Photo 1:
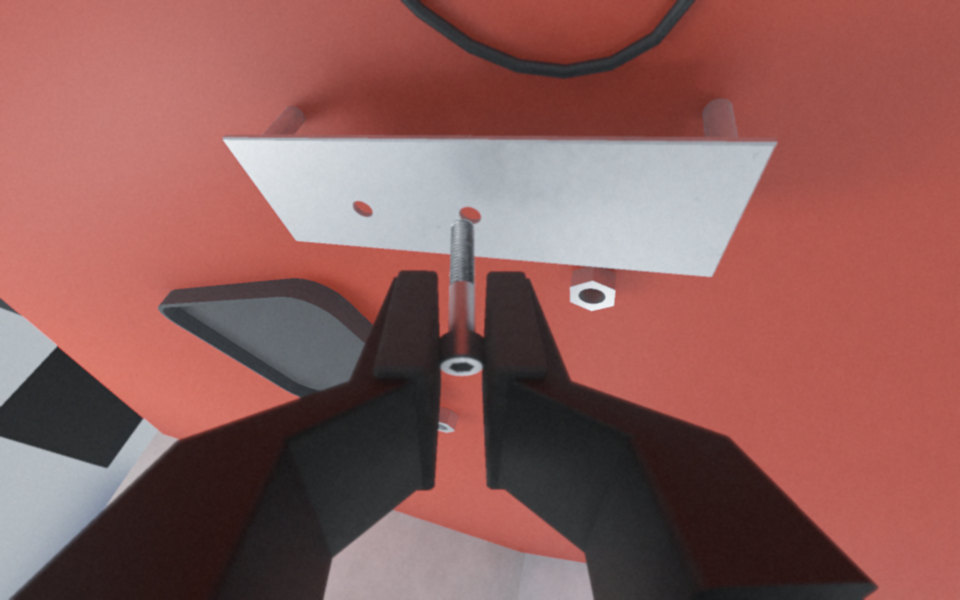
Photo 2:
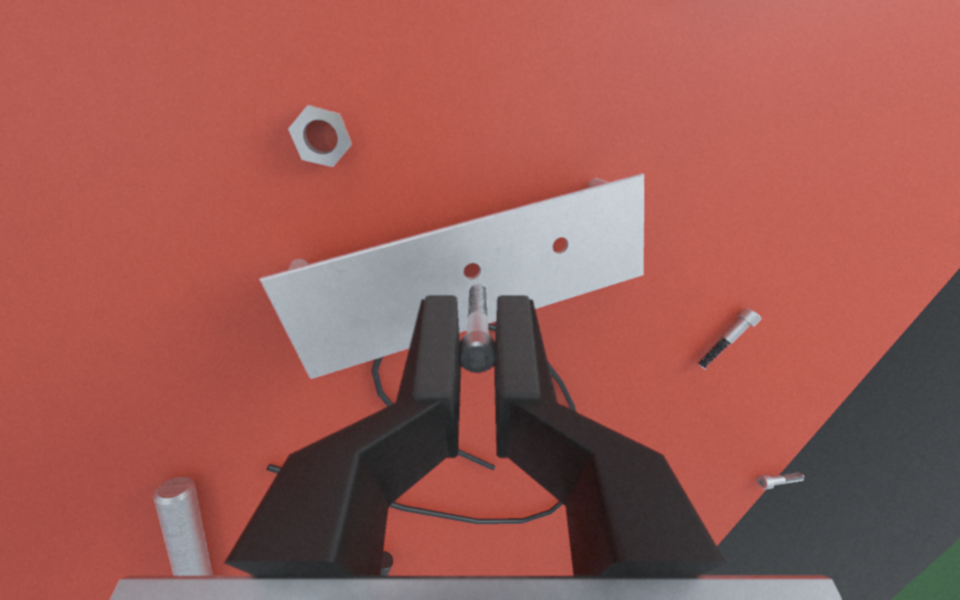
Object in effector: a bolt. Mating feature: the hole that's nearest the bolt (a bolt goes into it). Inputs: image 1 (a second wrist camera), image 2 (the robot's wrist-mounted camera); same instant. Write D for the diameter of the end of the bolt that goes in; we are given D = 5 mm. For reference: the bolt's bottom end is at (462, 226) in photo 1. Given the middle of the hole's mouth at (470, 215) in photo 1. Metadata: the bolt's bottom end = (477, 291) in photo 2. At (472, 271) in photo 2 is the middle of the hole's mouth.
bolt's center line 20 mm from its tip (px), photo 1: (462, 307)
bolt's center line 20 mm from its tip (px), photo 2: (477, 329)
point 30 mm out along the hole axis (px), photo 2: (505, 321)
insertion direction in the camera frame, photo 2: [-0.26, -0.43, 0.87]
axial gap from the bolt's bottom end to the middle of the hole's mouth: 6.8 mm
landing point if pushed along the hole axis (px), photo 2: (471, 281)
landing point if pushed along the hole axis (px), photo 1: (470, 205)
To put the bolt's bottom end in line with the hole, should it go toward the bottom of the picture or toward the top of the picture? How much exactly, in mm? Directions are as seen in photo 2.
up, 3.2 mm
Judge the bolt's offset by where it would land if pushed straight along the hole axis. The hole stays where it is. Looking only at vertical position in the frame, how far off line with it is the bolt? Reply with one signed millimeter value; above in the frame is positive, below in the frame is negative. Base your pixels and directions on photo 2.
-3.2 mm
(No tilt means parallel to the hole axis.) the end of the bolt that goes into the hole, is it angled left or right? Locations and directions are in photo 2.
right
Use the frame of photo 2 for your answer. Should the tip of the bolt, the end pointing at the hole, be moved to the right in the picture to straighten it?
No
